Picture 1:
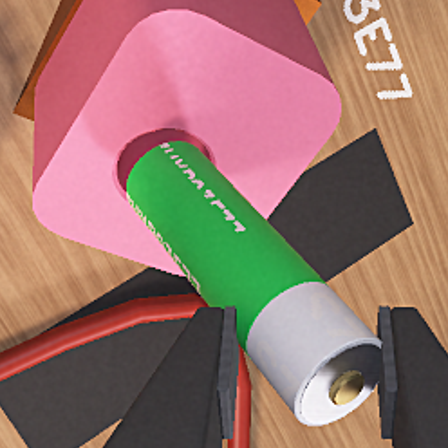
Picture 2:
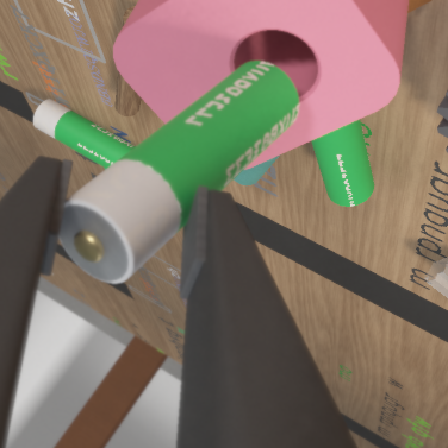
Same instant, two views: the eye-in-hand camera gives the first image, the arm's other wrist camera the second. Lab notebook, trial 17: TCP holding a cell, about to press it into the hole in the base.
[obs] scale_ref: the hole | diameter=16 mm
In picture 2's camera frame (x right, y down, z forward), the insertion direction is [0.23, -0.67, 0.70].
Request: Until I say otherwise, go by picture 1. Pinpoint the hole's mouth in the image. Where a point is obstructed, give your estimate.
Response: (164, 171)
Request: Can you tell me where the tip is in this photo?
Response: (166, 178)
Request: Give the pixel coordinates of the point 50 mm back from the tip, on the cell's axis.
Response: (343, 384)
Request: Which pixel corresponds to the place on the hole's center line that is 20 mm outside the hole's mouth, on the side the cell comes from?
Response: (178, 249)
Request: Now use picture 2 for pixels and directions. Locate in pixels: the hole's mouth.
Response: (274, 68)
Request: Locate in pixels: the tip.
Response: (265, 95)
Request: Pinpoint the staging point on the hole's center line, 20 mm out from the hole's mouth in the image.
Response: (254, 135)
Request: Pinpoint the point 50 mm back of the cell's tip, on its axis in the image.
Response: (91, 243)
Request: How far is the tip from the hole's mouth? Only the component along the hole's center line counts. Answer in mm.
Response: 5 mm
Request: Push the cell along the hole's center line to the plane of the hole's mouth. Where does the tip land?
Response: (271, 79)
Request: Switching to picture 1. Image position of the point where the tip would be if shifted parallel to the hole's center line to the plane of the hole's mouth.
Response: (162, 159)
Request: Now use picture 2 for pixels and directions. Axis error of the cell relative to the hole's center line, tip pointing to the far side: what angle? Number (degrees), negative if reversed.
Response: 2
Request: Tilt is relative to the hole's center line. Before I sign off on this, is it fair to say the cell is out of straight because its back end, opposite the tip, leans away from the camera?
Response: No
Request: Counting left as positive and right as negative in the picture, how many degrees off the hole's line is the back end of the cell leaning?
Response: 20°
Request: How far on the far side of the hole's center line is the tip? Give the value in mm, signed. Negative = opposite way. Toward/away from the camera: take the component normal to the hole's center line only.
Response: 3
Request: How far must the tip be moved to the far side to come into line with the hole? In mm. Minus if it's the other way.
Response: -3
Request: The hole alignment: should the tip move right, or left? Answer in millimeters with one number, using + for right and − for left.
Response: 0
